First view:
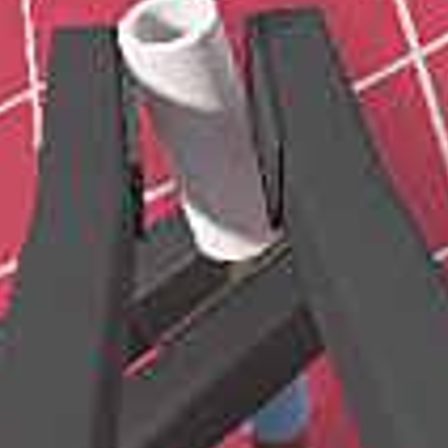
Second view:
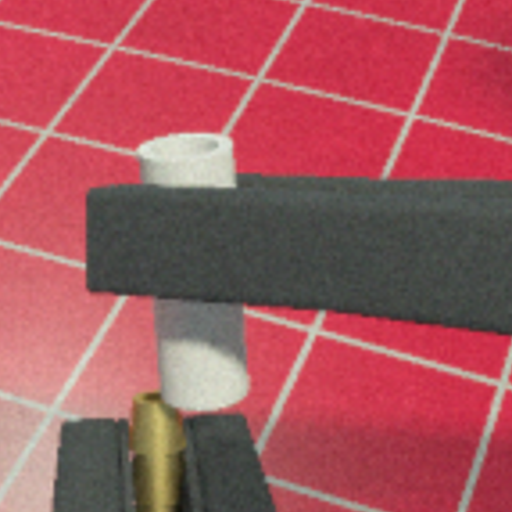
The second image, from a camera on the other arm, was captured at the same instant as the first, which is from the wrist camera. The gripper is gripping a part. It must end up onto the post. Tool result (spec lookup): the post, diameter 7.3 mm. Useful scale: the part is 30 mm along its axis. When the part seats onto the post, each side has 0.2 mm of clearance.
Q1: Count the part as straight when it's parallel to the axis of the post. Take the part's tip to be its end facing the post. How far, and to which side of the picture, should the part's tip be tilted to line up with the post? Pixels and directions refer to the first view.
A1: 9° to the left
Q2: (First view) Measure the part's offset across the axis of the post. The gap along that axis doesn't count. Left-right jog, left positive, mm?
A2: -1.0 mm
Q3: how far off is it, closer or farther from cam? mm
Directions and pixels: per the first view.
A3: closer, 6.9 mm
